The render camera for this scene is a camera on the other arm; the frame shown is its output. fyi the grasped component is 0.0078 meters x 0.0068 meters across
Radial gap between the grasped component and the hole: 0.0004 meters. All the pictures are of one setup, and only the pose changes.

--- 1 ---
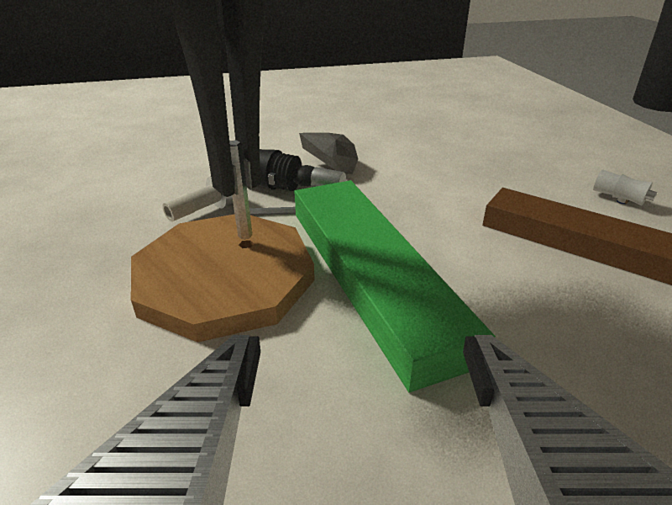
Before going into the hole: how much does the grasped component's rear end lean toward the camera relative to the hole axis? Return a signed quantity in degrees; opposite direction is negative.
0
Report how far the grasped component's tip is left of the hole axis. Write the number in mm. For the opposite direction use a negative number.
0.0
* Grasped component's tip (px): (245, 236)
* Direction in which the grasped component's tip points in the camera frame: [0.00, 0.82, 0.57]

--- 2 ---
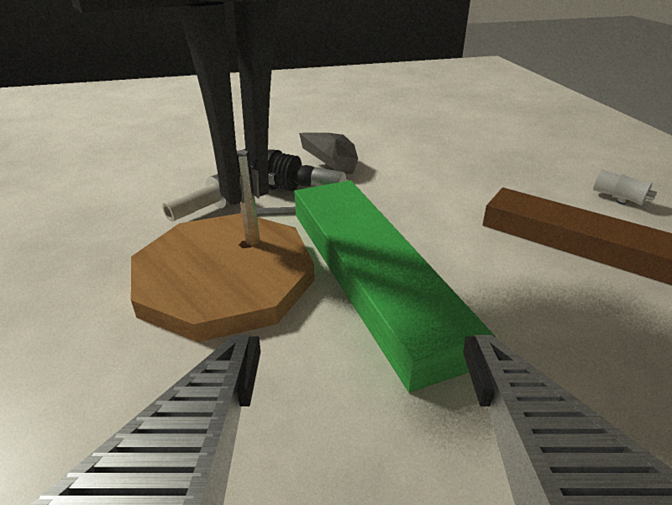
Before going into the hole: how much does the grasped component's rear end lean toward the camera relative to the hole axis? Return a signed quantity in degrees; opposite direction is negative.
+2
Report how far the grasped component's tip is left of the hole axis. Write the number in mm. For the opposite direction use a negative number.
-3.7
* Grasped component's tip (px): (253, 242)
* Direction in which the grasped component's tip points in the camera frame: [0.00, 0.80, 0.60]

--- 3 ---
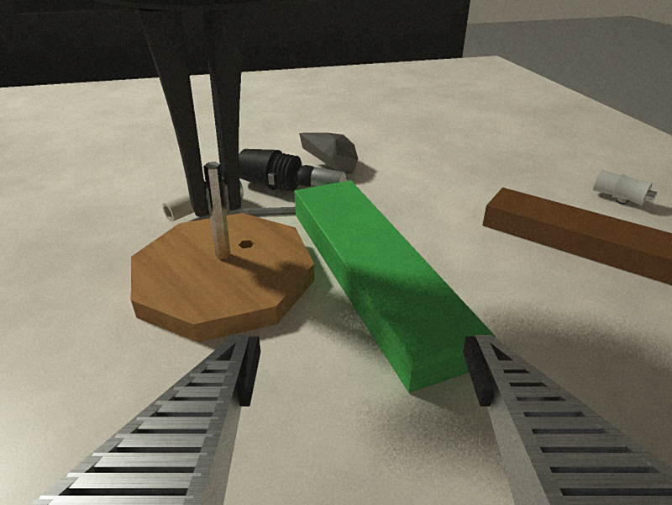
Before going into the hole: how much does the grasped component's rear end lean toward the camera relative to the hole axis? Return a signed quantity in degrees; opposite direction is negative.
+4
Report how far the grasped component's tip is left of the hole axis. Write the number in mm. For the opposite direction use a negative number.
+12.8
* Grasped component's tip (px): (223, 255)
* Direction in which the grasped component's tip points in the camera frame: [-0.05, 0.78, 0.62]

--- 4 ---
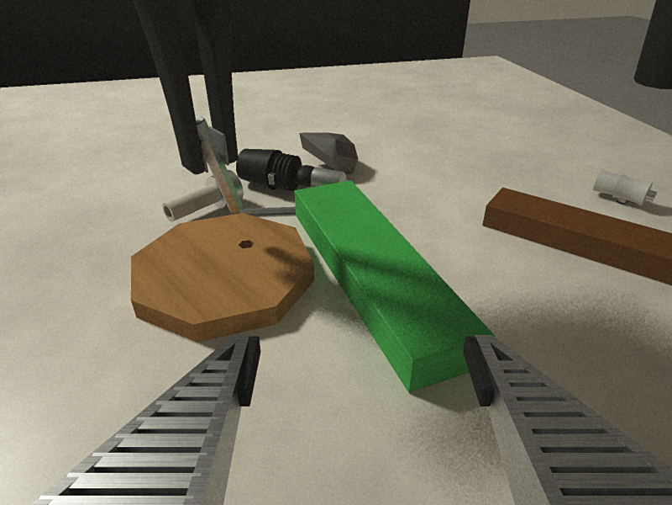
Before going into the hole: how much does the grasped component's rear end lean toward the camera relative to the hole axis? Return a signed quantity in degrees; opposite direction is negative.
+8
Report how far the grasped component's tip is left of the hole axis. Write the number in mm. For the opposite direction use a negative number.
+2.7
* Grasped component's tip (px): (236, 209)
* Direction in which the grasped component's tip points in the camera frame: [0.19, 0.69, 0.70]

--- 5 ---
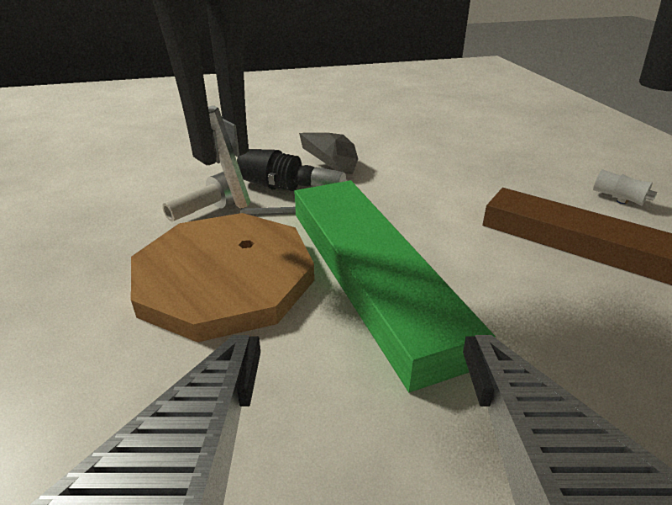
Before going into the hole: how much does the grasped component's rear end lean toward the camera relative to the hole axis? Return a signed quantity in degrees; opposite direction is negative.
+6
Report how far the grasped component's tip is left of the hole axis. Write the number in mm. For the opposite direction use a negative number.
-1.2
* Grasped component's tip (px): (243, 204)
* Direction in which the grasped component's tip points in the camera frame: [0.15, 0.73, 0.67]
